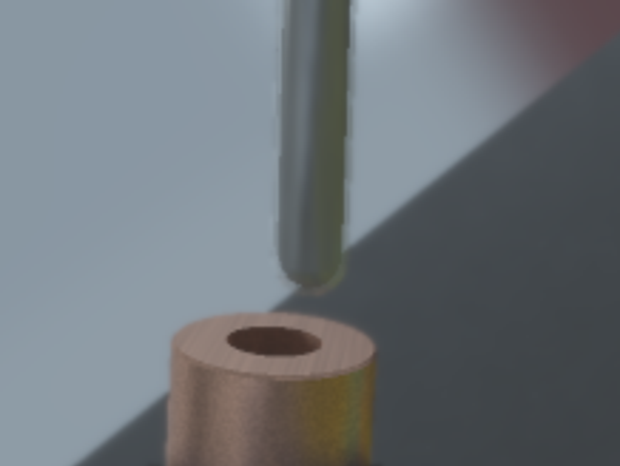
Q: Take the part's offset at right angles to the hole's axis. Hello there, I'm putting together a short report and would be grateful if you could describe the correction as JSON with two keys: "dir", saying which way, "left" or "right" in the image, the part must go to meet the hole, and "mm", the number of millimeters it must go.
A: {"dir": "left", "mm": 3}
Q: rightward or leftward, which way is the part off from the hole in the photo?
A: rightward
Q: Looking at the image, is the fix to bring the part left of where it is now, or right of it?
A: The fix is to bring it left.
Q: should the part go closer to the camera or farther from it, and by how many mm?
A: farther from the camera, 2 mm
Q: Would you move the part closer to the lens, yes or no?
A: No
